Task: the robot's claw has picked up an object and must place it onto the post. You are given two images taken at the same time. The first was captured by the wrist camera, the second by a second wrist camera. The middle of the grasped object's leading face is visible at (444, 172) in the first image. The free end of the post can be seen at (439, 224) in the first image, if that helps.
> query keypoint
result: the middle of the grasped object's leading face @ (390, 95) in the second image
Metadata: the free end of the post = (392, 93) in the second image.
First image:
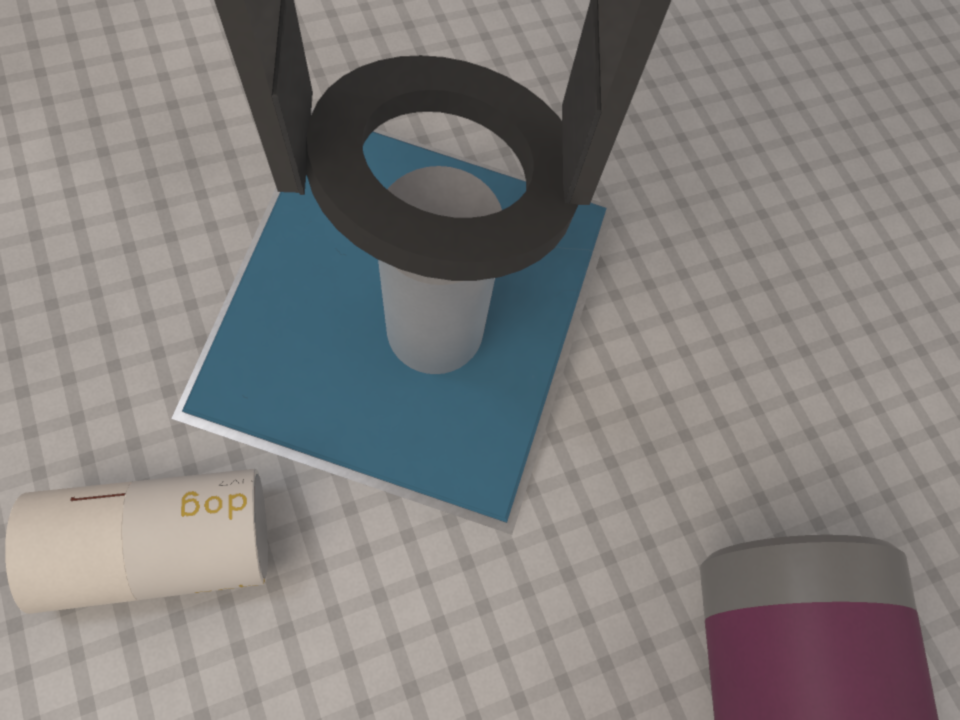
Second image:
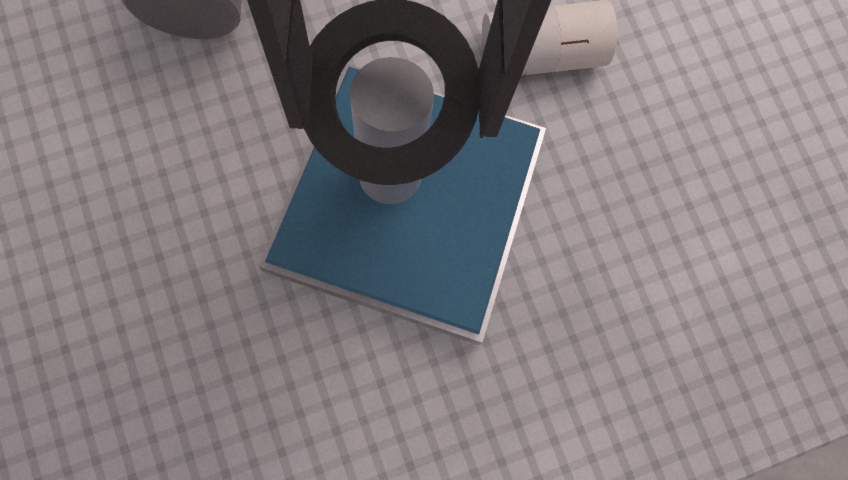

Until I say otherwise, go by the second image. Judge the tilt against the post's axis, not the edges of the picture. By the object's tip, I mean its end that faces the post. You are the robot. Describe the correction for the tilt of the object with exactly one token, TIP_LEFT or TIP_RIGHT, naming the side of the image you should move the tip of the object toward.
TIP_LEFT
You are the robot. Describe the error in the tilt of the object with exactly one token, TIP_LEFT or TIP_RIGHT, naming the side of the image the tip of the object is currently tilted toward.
TIP_RIGHT
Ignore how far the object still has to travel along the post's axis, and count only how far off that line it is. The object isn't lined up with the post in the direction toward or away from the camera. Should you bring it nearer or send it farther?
Farther
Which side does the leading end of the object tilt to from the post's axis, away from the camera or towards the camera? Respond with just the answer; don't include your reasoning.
away
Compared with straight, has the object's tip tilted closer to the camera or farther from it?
Farther from the camera.
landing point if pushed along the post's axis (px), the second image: (389, 112)
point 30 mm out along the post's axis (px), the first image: (443, 142)
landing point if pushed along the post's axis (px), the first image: (443, 195)
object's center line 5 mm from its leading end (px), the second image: (387, 90)
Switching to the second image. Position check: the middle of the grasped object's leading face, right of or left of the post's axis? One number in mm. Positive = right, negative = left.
-1
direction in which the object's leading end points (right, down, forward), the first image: [-0.21, 0.52, 0.83]
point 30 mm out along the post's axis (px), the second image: (393, 30)
